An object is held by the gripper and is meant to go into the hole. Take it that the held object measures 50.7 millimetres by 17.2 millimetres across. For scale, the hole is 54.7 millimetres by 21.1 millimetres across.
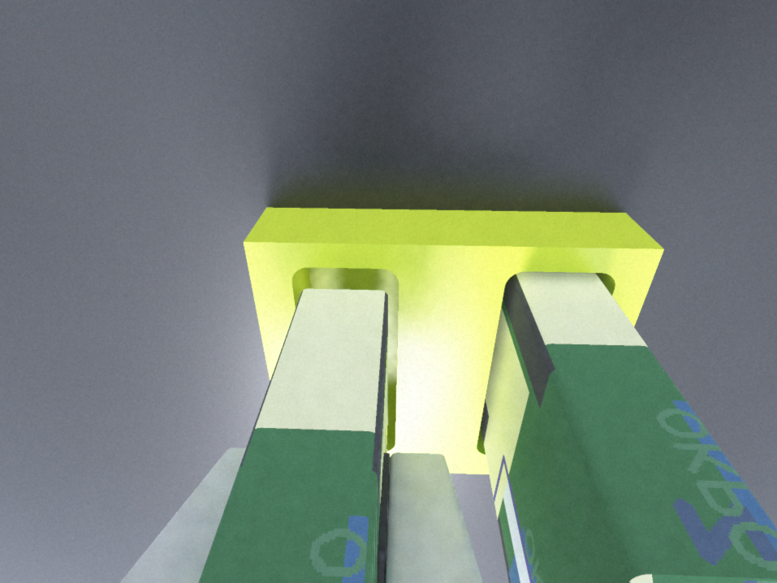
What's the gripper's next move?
Shift the object 1.9 mm towards the camera. Then slide it straight in.

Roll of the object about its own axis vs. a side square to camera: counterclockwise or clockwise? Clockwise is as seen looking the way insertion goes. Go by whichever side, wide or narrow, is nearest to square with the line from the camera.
counterclockwise

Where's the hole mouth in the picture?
x=350, y=373

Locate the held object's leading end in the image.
x=350, y=380

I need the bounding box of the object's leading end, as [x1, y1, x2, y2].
[306, 290, 383, 450]

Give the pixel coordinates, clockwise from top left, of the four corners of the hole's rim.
x=289, y=267, x=399, y=269, x=395, y=452, x=314, y=449

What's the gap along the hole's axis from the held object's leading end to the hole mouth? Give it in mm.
0.4 mm

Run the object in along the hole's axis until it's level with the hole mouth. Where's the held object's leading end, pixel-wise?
x=350, y=379

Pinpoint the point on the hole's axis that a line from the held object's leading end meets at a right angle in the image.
x=350, y=374
